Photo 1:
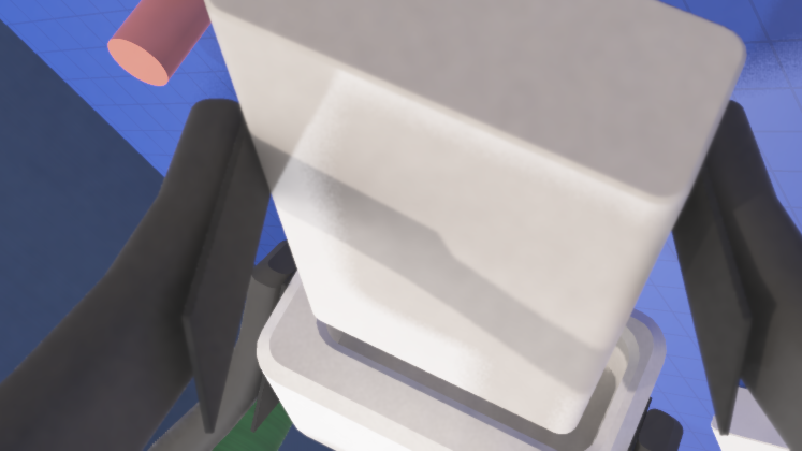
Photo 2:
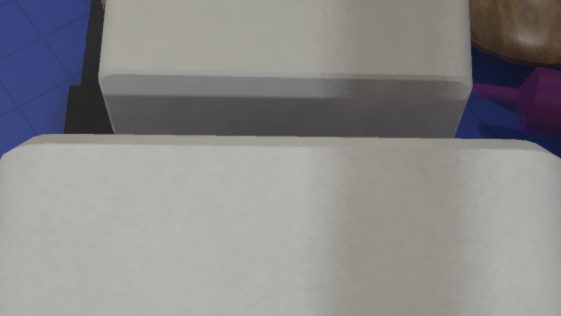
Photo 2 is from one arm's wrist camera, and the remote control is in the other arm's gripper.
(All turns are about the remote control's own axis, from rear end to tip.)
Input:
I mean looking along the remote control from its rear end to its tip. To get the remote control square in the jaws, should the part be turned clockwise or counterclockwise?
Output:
Counterclockwise

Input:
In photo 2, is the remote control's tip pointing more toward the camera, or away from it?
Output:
Toward
